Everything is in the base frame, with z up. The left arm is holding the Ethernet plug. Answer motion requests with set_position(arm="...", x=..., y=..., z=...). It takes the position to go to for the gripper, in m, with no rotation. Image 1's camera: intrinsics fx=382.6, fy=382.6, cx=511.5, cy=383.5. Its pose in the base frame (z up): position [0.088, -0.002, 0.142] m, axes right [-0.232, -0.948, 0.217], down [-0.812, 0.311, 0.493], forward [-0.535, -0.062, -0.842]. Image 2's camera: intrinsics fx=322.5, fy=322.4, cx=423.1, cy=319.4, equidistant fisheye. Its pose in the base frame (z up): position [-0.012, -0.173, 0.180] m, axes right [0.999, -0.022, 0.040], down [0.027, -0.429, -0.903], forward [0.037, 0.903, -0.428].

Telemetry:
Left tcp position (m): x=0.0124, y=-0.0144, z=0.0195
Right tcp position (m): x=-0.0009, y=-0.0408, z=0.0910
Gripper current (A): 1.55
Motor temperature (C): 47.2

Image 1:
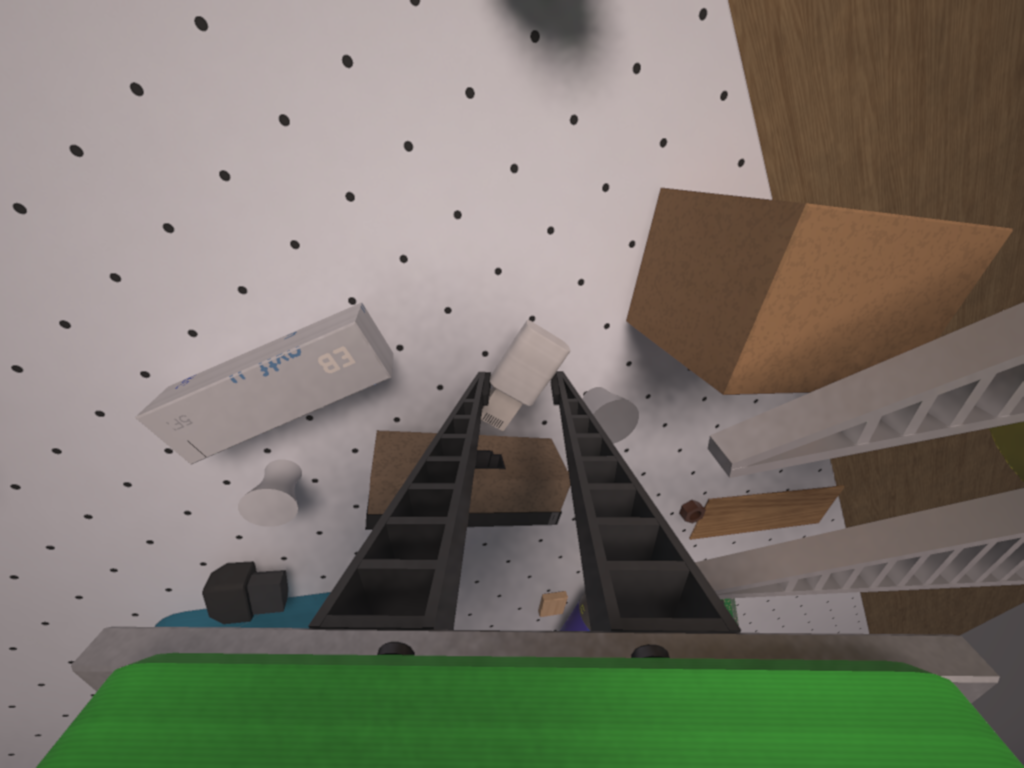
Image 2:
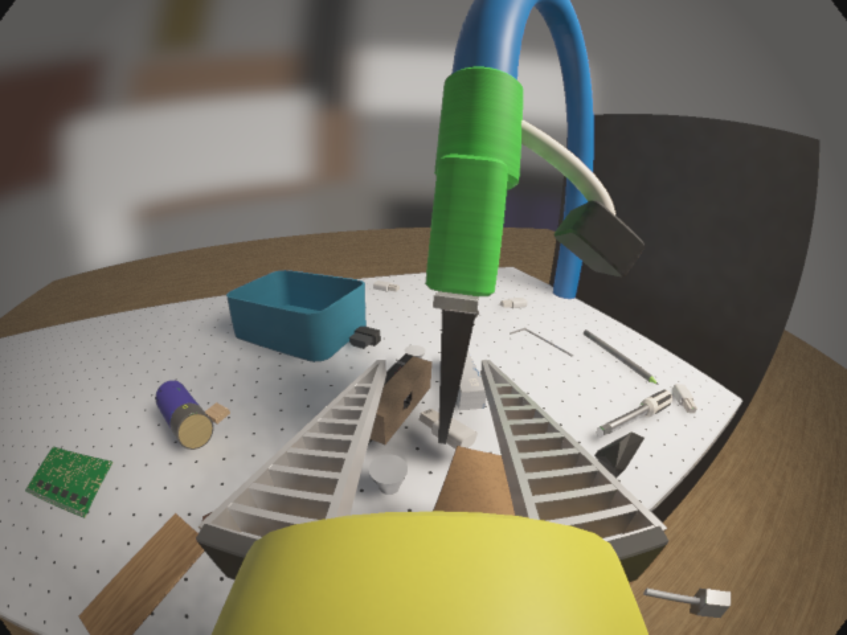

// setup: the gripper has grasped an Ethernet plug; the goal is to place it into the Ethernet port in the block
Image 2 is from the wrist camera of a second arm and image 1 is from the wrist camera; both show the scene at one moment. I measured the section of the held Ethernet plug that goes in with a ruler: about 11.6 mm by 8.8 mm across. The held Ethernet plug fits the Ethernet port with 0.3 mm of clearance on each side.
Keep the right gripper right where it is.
set_position(arm="right", x=-0.0009, y=-0.0408, z=0.0910)
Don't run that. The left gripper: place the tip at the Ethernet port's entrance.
set_position(arm="left", x=-0.0001, y=-0.0081, z=0.0270)
